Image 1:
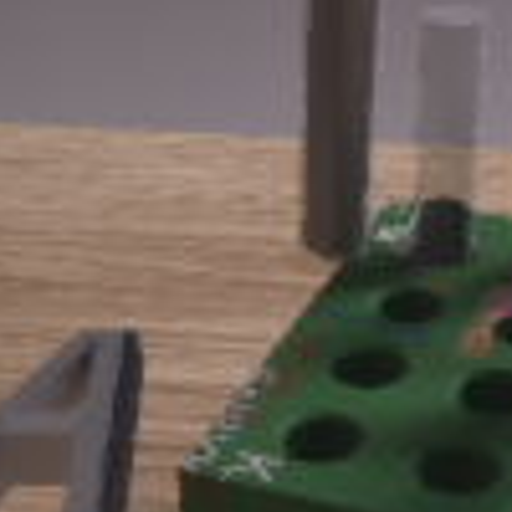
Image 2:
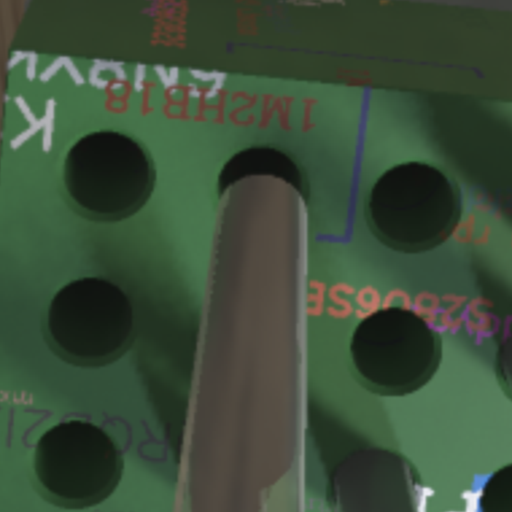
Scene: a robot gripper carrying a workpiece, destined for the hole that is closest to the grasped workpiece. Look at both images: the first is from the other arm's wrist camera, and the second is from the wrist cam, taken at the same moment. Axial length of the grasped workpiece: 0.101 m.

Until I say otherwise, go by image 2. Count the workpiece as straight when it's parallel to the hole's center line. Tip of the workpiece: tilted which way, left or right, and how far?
4° to the right

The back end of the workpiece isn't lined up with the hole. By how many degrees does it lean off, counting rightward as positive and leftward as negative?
-4°

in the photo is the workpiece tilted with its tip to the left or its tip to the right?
right

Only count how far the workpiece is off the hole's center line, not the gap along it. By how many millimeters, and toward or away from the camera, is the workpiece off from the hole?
6.9 mm toward the camera.

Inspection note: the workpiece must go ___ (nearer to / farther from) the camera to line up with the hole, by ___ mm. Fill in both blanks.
Farther from, 6.9 mm

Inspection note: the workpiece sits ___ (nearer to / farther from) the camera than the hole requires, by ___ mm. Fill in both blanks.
Nearer to, 6.9 mm

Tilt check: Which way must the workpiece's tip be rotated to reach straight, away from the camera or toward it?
The tip must be rotated 3° away from the camera.
